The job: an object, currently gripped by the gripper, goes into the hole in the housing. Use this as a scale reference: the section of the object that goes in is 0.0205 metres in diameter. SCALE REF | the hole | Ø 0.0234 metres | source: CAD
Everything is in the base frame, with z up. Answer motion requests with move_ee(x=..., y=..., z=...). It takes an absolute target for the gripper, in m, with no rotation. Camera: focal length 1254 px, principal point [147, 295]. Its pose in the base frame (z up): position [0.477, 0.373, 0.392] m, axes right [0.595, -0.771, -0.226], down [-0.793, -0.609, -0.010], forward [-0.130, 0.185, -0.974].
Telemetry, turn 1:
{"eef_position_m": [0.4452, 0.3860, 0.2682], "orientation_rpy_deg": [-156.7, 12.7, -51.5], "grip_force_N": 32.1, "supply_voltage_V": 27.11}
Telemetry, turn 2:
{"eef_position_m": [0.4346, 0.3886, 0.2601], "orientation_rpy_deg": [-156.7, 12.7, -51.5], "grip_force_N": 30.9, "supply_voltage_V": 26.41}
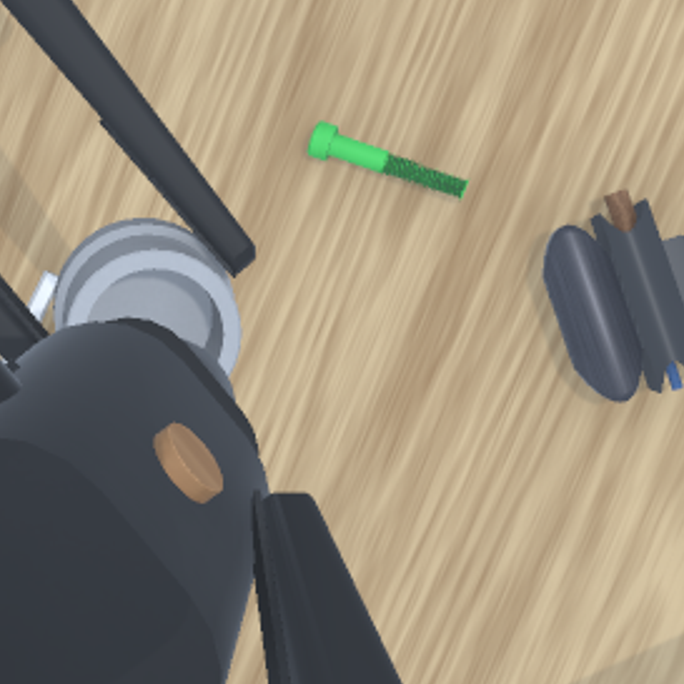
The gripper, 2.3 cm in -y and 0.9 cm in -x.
move_ee(x=0.4256, y=0.3656, z=0.2601)
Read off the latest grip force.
30.9 N
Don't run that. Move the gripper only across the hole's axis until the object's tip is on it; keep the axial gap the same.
move_ee(x=0.4359, y=0.3882, z=0.2599)
